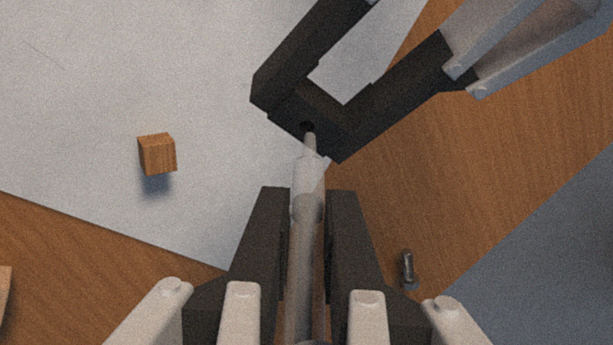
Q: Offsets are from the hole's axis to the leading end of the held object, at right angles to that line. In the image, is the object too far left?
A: No
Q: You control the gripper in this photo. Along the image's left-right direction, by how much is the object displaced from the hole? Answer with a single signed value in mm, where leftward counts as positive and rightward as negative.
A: -1 mm
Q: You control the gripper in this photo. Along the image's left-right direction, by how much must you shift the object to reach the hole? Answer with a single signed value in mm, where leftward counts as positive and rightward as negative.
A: +1 mm
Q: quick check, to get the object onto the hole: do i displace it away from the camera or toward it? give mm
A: toward the camera, 3 mm
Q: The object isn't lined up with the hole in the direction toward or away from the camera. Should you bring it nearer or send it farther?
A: Nearer
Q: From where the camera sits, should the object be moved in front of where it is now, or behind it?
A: in front
